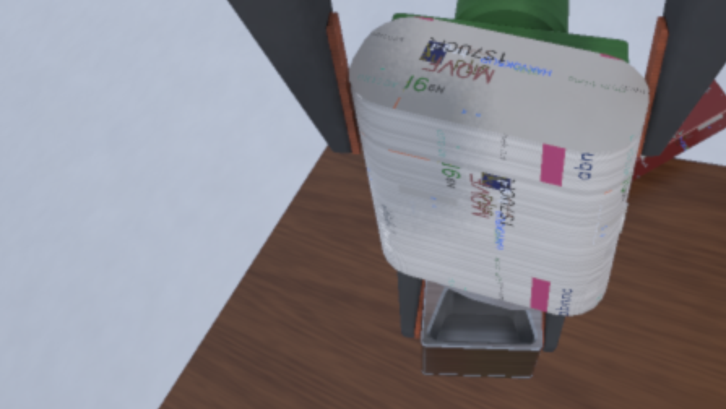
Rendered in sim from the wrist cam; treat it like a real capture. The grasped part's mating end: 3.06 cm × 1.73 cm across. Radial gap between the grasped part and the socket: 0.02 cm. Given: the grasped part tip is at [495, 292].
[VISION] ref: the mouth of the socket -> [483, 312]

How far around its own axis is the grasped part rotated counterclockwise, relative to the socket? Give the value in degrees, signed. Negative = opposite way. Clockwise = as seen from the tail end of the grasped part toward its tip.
-16

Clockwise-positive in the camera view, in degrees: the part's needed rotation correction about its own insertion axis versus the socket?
-16°

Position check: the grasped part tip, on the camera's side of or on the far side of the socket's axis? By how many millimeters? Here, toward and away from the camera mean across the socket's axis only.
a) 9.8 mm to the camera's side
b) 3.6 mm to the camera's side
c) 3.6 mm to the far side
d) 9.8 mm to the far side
b

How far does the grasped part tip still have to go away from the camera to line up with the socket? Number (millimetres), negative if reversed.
3.6

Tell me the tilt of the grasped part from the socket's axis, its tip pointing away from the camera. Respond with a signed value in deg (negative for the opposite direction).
-3

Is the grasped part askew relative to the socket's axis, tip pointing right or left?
right

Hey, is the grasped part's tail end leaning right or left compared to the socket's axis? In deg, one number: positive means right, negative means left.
-5

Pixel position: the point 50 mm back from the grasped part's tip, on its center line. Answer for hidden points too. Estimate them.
[497, 181]

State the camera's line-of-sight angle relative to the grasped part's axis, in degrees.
29 degrees

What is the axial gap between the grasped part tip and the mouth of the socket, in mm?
21.7 mm

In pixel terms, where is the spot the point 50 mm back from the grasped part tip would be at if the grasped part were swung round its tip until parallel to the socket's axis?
[513, 194]

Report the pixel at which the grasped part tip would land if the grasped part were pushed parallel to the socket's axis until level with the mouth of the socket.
[490, 324]
